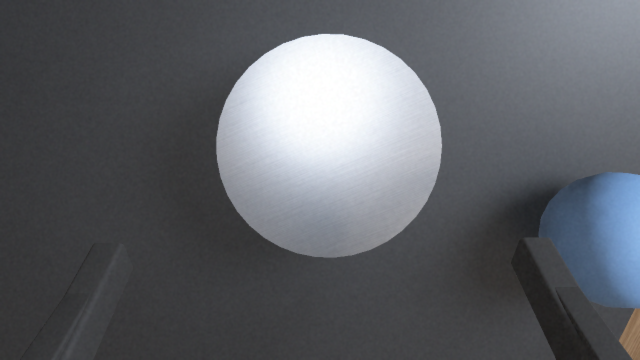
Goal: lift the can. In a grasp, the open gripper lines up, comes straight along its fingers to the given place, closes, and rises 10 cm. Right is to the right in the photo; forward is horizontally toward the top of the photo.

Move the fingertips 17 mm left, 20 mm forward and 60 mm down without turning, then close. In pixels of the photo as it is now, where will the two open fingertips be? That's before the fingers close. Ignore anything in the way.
(146, 154) and (413, 150)

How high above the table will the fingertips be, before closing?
20 mm

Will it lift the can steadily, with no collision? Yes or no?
No

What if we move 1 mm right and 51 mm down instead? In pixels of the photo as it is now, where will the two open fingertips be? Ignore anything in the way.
(186, 206) and (461, 202)

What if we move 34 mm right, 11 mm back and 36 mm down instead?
(265, 245) and (559, 241)
